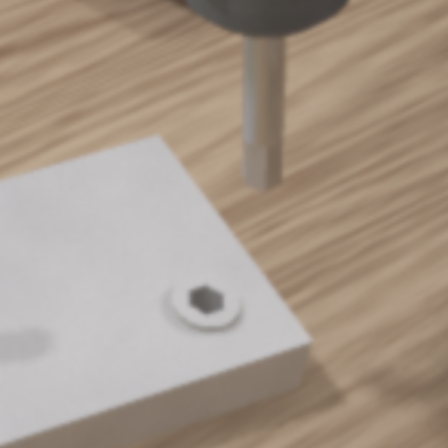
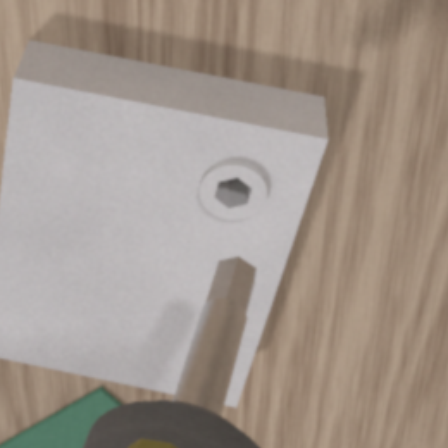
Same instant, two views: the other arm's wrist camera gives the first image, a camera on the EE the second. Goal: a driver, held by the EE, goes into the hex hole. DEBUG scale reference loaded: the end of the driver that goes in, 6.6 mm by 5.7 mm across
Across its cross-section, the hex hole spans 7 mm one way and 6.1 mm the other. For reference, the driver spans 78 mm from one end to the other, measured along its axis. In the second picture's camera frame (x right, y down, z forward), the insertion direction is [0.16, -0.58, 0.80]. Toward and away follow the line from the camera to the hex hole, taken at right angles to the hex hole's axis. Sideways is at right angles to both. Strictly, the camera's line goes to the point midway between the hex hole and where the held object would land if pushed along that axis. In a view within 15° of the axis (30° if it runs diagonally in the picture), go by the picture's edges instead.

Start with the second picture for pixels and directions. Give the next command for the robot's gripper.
Swing the driver's rear end 9 degrees to the right, pivoting on its tip. Twist it 8 degrees clockwise, as seen from its rear end. Move the driver 1.2 mm to the left and 6.4 mm further from the camera. Then guide it straight in.
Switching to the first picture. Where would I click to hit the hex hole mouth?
[206, 299]
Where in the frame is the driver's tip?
[261, 180]
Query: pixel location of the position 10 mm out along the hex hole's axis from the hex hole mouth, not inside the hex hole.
[213, 265]
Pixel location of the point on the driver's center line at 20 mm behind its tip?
[263, 85]
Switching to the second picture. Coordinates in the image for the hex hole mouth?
[233, 193]
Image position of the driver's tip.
[237, 270]
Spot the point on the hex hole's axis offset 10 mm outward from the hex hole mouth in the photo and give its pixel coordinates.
[231, 226]
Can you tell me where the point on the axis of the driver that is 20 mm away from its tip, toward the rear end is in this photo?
[209, 364]
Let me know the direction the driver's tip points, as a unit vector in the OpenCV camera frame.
[0.31, -0.58, 0.75]
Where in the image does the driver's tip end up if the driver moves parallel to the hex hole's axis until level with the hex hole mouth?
[240, 163]
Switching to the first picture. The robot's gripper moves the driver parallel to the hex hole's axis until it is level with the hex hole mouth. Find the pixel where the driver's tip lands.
[237, 289]
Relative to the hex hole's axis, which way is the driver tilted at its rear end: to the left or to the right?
left
